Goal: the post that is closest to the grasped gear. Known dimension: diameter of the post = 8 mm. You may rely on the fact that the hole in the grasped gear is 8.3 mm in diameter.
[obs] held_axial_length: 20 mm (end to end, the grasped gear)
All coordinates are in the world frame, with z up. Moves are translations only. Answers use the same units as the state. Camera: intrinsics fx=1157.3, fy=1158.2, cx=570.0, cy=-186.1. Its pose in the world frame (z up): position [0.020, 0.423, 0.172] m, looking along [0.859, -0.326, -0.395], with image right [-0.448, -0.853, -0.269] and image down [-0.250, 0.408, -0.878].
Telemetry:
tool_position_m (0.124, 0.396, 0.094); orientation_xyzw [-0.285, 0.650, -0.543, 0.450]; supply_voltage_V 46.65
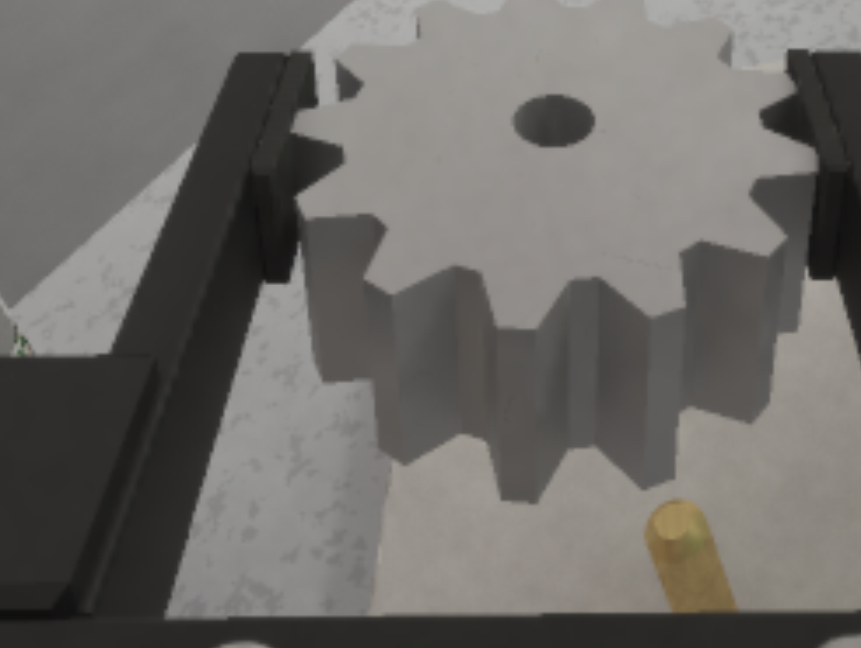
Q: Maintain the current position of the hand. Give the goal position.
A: (0.124, 0.396, 0.094)

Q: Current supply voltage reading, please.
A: 46.65 V
